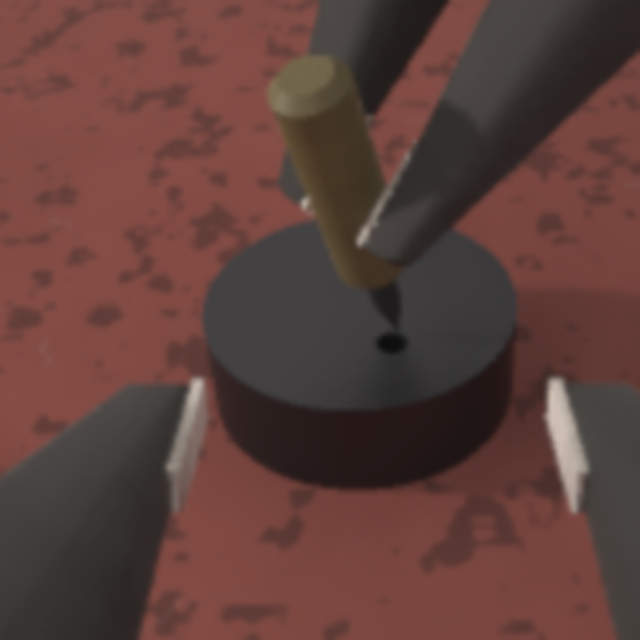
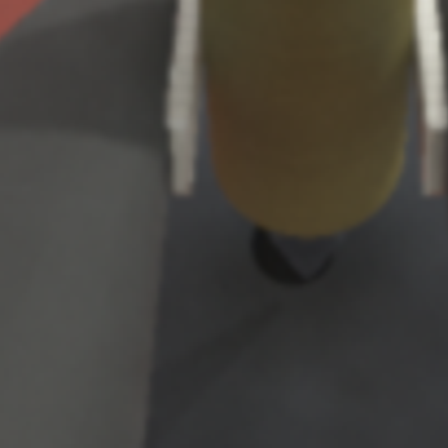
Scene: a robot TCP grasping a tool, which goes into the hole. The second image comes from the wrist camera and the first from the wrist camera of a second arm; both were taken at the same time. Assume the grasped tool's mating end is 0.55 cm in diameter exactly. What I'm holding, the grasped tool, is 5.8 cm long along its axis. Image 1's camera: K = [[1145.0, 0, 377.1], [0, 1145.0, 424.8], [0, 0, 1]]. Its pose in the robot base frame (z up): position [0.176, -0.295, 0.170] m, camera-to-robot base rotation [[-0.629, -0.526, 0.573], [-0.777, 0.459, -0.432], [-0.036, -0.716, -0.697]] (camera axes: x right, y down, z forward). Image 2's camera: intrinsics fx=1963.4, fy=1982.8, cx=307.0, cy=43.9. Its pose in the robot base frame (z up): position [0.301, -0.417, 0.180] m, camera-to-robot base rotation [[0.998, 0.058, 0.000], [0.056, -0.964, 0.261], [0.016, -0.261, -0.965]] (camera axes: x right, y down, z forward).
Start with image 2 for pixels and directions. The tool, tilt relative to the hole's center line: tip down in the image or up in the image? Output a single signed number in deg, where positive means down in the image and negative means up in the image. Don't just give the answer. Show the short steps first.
Tip at (307, 273)
30 mm back along its center line: (307, 56)
If it were straight, that would be at (315, 195)
The difference has a component of 143.7 px up in the image
At about 16.81 px/mm, that's 143.7 / 16.81 = 8.5 mm
Its back end leans asin(8.5 / 30) = 16° that way, so its tip points down in the image
=> 16
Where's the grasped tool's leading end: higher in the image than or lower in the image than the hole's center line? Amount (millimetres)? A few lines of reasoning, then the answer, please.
Tip at (307, 273), hole at (292, 243)
Gap along the axis ≈ 1.5 mm
Pushed straight in, it lands at (307, 276)
Its miss has a component of 32.6 px down in the image
Scale that way ≈ 13.68 px/mm
Offset = 32.6 / 13.68 = 2.4 mm
=> Lower, 2.4 mm
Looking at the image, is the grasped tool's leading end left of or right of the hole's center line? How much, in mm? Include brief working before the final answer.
Tip at (307, 273), hole at (292, 243)
Gap along the axis ≈ 1.5 mm
Pushed straight in, it lands at (307, 276)
Its miss has a component of 14.2 px right
Scale that way ≈ 13.62 px/mm
Offset = 14.2 / 13.62 = 1.0 mm
=> Right, 1.0 mm
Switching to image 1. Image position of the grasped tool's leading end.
(397, 328)
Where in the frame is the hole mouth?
(391, 342)
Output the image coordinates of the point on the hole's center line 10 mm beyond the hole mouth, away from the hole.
(390, 299)
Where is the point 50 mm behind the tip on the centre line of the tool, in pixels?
(321, 120)
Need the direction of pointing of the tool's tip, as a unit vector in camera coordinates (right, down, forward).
[0.24, 0.54, 0.81]
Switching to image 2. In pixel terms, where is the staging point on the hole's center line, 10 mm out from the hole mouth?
(294, 219)
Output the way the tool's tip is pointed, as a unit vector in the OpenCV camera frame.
[0.00, 0.52, 0.85]
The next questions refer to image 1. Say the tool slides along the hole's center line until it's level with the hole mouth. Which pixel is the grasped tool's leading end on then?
(397, 334)
